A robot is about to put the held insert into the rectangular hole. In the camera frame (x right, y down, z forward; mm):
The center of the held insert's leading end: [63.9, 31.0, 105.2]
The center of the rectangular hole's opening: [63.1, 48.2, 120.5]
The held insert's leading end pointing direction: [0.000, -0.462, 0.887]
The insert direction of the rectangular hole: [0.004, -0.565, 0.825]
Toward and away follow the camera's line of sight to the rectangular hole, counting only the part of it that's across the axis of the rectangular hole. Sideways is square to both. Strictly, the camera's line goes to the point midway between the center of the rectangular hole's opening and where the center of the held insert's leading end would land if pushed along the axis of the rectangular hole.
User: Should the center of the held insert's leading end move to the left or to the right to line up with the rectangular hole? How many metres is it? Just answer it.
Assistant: left, 0.013 m
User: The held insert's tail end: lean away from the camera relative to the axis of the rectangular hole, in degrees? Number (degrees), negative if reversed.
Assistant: -6
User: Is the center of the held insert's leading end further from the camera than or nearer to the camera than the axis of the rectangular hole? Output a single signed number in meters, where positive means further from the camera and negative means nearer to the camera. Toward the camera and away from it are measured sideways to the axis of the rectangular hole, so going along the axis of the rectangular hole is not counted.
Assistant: -0.019
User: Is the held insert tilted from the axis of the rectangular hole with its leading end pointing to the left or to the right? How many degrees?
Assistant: left, 4 degrees
